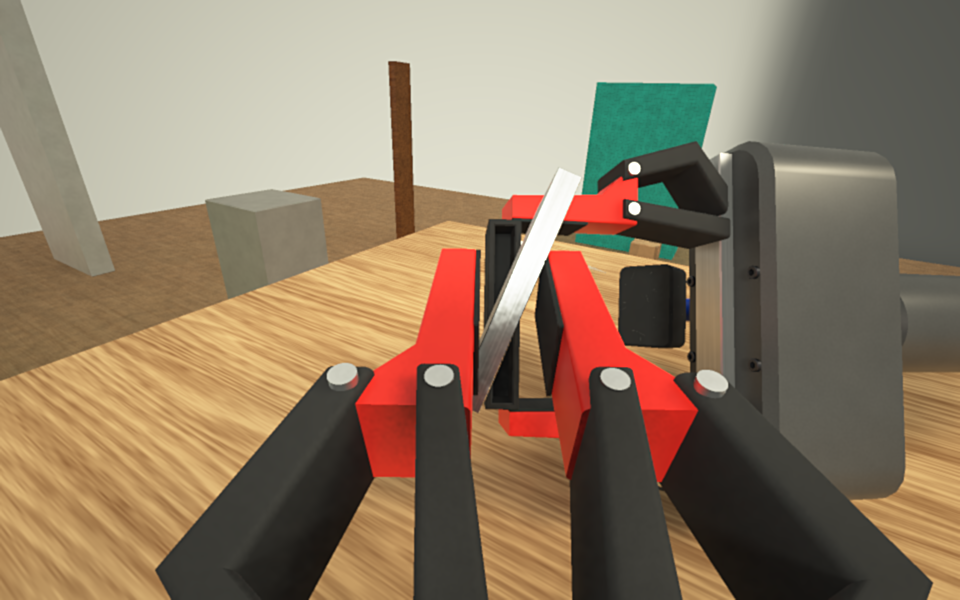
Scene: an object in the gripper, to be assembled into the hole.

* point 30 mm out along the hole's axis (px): [513, 311]

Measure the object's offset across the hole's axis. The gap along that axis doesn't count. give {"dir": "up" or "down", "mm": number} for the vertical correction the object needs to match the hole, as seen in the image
{"dir": "down", "mm": 4.8}

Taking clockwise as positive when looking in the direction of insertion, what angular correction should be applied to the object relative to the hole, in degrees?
-23°

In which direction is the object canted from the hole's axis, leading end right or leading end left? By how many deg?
right, 2°
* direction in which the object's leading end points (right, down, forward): [0.00, 0.05, 1.00]
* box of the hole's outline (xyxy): [492, 225, 515, 403]
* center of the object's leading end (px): [508, 297]
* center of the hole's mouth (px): [503, 313]
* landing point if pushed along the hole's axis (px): [504, 299]
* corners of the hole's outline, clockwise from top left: [495, 225], [515, 225], [512, 403], [492, 403]

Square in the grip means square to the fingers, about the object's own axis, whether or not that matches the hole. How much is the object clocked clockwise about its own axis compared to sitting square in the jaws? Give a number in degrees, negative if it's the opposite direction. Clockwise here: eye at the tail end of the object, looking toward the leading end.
23
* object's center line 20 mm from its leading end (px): [513, 293]
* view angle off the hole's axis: 5°
